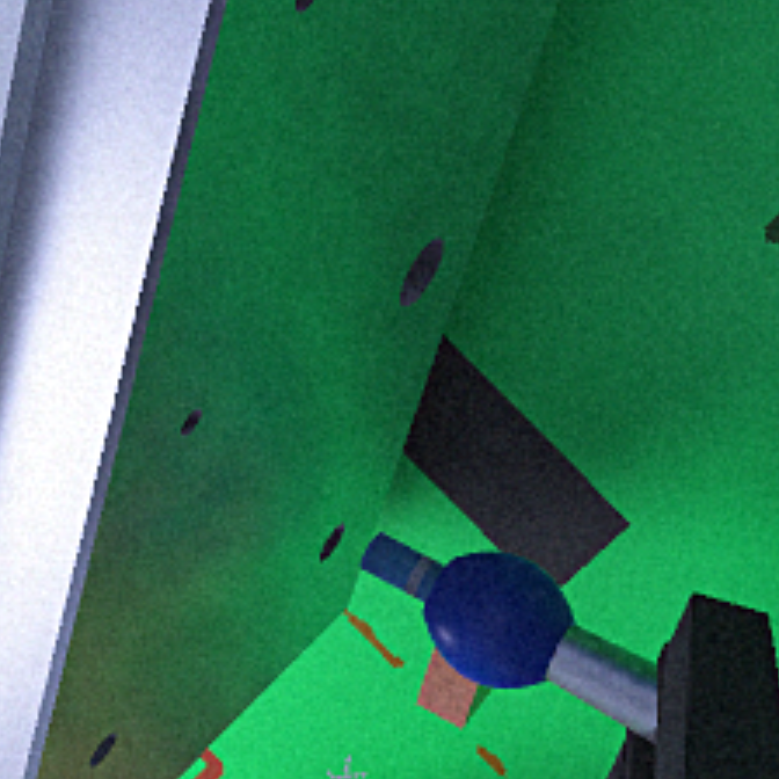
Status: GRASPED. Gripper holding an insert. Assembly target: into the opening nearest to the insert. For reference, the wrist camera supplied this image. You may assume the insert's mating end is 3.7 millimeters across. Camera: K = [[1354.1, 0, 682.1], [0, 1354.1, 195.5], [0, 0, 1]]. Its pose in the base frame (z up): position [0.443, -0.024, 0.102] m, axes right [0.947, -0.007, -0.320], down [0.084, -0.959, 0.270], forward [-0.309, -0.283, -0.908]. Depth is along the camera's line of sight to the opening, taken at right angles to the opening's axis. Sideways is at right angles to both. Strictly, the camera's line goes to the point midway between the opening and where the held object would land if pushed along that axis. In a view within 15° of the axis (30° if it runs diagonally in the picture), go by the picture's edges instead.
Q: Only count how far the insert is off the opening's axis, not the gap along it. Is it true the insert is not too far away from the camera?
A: Yes

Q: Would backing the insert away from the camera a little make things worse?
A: No

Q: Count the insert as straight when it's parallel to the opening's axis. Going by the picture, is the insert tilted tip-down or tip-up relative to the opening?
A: tip-down

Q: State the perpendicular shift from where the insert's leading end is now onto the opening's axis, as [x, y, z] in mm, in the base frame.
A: [-0.9, -2.2, -1.0]

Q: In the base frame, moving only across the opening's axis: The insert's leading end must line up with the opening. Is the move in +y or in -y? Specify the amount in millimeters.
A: -y, 2 mm

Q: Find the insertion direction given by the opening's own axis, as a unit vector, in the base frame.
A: [-0.93, 0.38, 0.00]

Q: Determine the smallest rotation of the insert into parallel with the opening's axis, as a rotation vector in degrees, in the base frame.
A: [0, 0, -2]
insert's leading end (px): [371, 550]
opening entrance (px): [332, 542]
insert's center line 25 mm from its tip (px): [611, 678]
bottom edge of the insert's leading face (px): [360, 568]
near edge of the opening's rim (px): [327, 539]
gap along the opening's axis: 4 mm
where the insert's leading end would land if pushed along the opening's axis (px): [333, 528]
